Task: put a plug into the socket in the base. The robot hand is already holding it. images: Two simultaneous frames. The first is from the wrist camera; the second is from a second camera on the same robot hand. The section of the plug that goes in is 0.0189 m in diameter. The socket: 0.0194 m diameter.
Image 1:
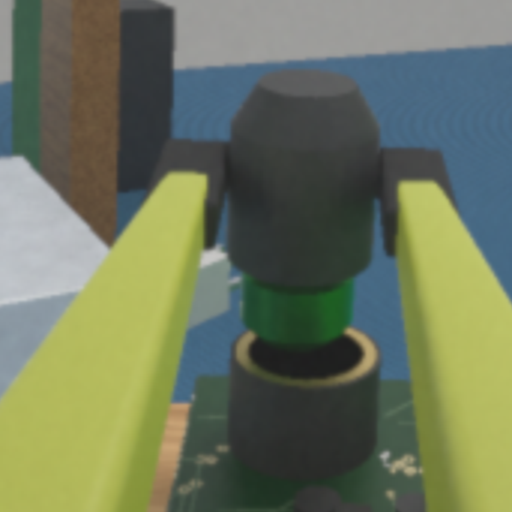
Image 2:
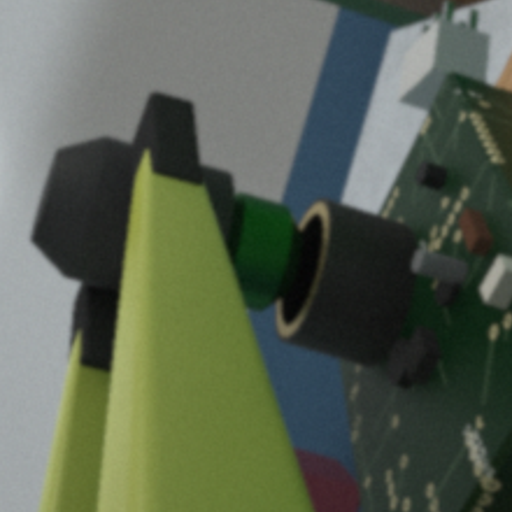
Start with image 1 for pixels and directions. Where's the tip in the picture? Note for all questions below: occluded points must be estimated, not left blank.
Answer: (295, 330)
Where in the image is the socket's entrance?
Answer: (306, 351)
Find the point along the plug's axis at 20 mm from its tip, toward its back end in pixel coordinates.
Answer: (301, 217)
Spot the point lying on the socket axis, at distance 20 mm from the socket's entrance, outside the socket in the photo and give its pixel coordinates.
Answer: (311, 234)
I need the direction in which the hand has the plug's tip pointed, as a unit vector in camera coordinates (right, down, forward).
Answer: [-0.06, 0.98, 0.20]
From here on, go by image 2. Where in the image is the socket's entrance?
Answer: (302, 268)
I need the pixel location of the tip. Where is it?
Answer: (286, 262)
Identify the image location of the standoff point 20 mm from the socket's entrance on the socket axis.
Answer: (189, 233)
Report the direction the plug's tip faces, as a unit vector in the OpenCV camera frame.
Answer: [0.94, 0.29, 0.16]
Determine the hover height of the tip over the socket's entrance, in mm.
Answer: 1.9
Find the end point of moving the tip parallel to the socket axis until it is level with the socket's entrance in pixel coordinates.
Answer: (296, 265)
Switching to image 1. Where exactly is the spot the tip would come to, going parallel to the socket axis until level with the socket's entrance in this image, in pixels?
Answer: (295, 341)
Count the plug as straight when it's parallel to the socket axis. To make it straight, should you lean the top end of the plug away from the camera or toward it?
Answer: away
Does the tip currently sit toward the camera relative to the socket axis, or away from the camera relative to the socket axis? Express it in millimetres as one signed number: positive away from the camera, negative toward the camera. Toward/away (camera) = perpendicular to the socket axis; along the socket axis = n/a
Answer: 3.4
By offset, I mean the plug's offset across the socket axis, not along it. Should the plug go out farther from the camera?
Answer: No
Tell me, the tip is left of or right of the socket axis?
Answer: Left
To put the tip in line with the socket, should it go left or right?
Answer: Right
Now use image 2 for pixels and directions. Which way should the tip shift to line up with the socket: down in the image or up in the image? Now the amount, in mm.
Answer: 0.2 mm down
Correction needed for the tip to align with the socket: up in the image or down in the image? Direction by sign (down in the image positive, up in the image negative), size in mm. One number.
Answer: 0.2
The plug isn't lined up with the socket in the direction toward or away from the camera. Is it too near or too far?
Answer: Too far
